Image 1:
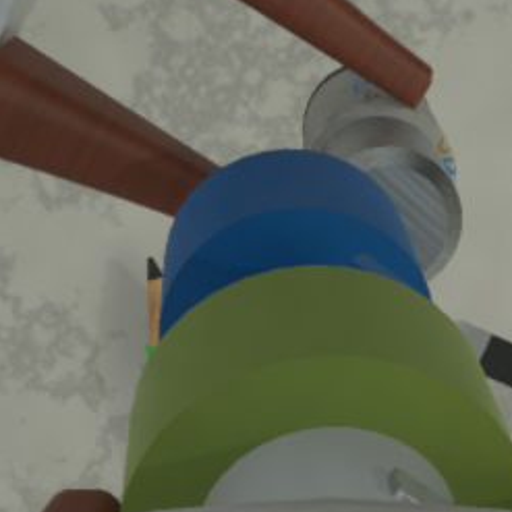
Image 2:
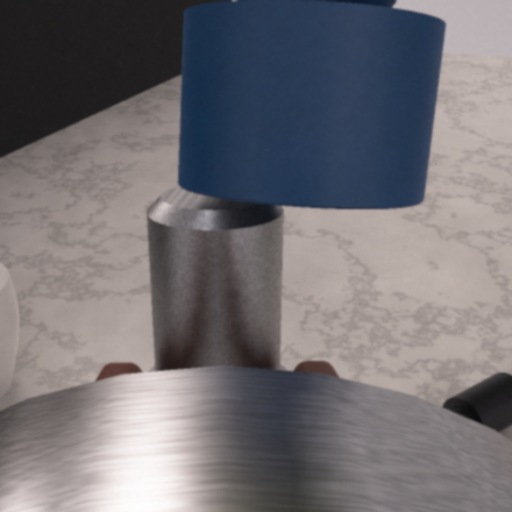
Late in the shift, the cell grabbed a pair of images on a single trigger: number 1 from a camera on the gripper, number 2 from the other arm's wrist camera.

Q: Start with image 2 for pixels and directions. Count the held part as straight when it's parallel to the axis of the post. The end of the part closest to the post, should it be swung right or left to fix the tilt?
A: It should be swung right.
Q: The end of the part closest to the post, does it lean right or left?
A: It leans left.
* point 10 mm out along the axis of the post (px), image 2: [213, 120]
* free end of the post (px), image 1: [388, 225]
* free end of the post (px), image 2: [215, 195]
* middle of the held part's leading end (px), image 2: [299, 192]
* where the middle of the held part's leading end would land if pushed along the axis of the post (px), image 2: [298, 210]
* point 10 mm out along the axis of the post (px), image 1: [392, 246]
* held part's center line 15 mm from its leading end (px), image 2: [309, 65]
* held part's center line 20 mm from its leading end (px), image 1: [298, 338]
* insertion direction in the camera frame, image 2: [0.01, 0.92, 0.39]
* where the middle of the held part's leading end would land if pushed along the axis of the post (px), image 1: [288, 261]
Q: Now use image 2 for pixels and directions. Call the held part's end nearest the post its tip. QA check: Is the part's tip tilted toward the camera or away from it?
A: The tip is tilted 8° toward the camera.
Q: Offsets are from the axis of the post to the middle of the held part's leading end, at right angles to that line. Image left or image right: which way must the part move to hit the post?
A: Image left
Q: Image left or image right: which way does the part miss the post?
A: Image right
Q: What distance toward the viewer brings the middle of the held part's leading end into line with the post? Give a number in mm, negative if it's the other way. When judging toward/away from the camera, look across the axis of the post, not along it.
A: -7.4
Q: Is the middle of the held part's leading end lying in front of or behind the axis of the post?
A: in front
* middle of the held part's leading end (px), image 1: [287, 267]
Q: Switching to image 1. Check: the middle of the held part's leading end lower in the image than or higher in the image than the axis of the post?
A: lower
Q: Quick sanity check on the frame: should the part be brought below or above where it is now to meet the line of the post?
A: Above
